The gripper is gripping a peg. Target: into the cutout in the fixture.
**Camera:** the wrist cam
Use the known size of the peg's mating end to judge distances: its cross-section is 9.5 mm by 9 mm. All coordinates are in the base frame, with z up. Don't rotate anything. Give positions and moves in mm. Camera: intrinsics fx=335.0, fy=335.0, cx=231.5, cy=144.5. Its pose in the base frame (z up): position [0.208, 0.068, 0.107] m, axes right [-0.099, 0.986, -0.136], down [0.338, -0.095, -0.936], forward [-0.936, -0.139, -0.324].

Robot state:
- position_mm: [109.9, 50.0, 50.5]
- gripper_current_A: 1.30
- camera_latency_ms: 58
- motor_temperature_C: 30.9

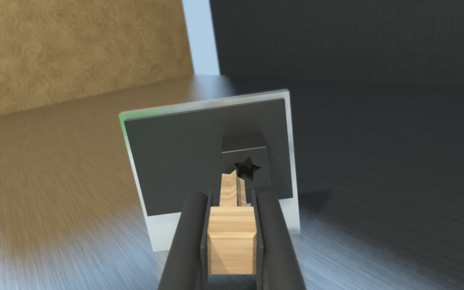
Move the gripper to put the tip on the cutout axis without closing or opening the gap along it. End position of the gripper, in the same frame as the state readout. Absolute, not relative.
[109.2, 56.5, 52.3]
